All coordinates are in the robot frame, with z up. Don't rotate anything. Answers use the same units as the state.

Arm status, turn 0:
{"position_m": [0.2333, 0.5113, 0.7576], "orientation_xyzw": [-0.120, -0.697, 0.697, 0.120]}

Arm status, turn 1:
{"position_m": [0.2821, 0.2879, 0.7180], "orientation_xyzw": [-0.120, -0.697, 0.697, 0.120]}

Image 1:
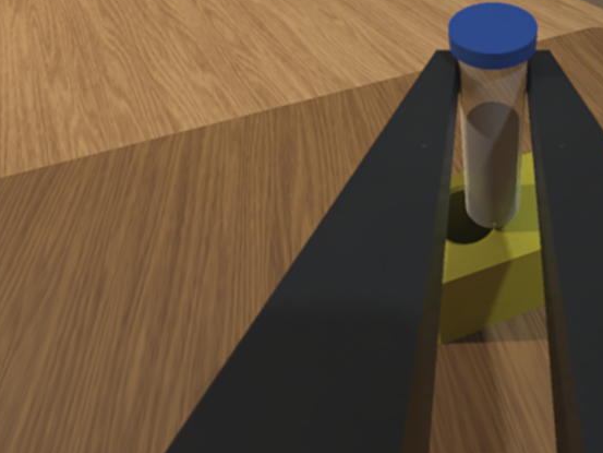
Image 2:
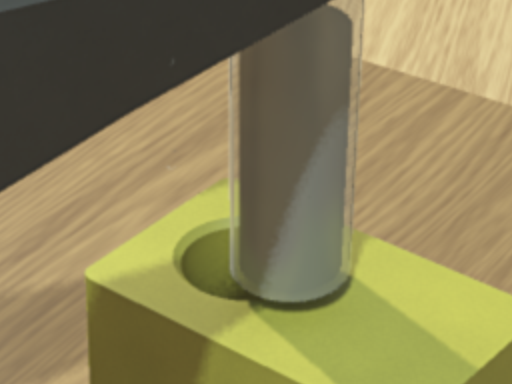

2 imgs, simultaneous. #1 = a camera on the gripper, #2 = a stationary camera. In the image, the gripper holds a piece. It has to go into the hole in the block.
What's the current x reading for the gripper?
0.2821 m
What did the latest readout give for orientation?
[-0.120, -0.697, 0.697, 0.120]
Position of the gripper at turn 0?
[0.2333, 0.5113, 0.7576]
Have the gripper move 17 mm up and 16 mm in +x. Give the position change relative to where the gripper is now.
[0.0160, 0.0000, 0.0170]
